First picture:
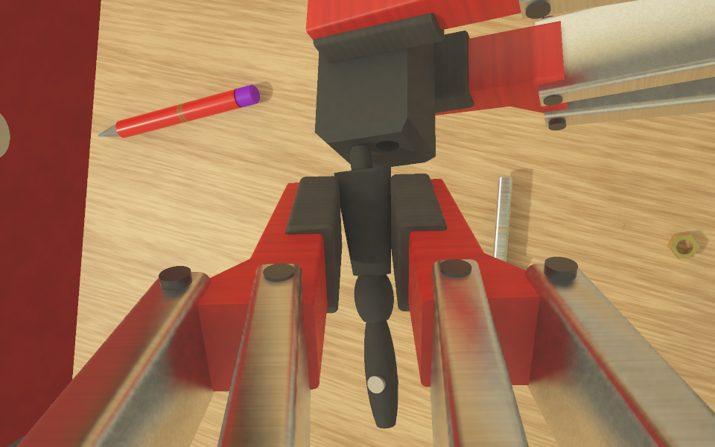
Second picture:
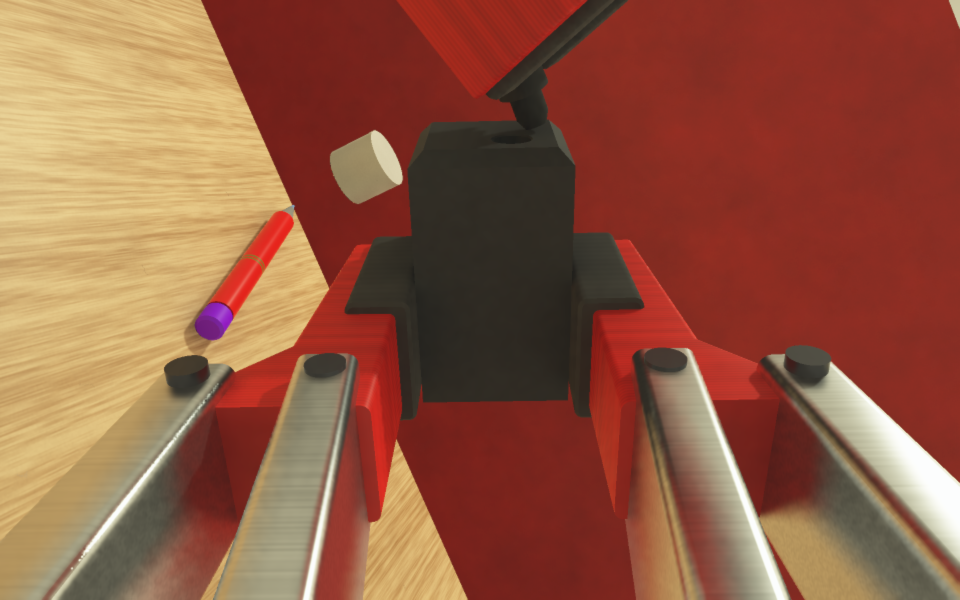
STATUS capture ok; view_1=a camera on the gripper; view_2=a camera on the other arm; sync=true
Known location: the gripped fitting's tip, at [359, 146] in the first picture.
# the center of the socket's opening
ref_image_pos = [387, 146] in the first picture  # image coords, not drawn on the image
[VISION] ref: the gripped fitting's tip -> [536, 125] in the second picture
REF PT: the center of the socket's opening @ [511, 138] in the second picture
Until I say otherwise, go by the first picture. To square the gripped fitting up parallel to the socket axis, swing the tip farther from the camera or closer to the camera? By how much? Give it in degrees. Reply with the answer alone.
19 deg farther
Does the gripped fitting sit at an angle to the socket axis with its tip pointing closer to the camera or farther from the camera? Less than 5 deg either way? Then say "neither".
closer
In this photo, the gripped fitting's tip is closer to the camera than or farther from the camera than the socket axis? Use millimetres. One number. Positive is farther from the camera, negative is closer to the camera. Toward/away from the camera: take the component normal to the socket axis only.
-1.5
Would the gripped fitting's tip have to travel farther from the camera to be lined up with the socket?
yes
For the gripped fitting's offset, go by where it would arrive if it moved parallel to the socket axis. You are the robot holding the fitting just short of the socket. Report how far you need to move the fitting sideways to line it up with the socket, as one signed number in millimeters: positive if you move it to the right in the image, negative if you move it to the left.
+6.3 mm
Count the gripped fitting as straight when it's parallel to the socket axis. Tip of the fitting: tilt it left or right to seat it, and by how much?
Right by 6°
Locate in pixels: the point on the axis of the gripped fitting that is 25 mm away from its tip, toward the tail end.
[370, 256]
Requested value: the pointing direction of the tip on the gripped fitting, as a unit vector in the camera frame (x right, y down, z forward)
[-0.09, -0.99, -0.05]
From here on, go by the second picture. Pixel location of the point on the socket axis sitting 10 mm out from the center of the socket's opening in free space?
[511, 64]
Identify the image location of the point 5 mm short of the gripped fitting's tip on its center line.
[524, 92]
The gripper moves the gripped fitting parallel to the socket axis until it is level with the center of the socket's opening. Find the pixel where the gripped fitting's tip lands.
[536, 130]
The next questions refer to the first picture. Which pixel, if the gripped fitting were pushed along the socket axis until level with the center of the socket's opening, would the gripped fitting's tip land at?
[359, 143]
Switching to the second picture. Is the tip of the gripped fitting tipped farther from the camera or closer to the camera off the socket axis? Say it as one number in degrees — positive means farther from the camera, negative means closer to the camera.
0
